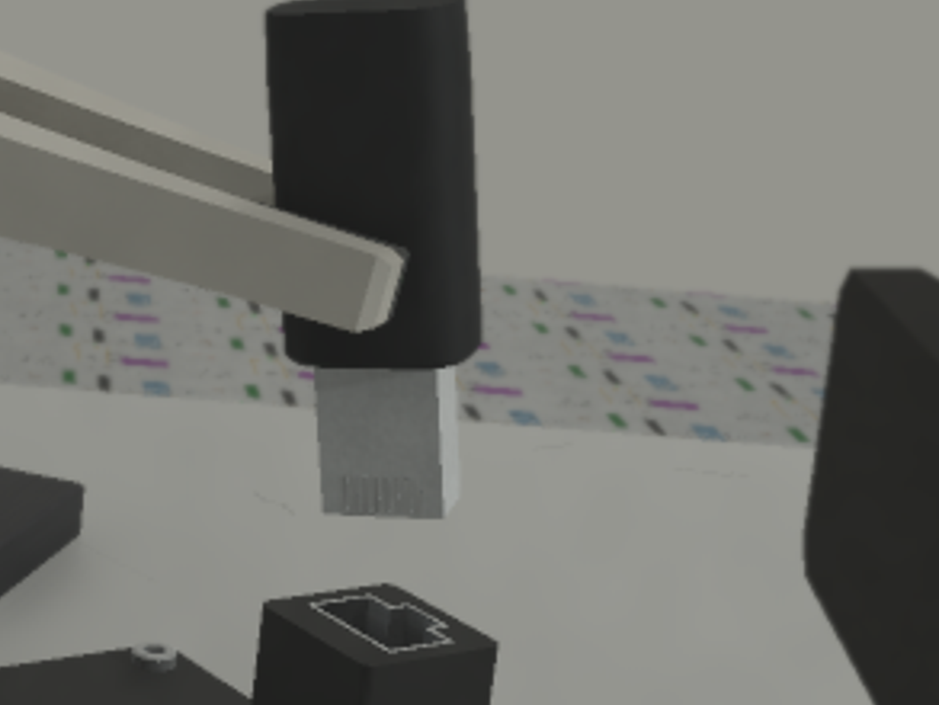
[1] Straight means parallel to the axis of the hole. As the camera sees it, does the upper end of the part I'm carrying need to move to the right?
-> Yes
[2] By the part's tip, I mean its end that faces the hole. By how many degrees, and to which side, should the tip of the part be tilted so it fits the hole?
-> 9.9° to the left
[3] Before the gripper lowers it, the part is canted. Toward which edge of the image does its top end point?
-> Left
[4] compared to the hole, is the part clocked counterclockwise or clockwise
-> counterclockwise
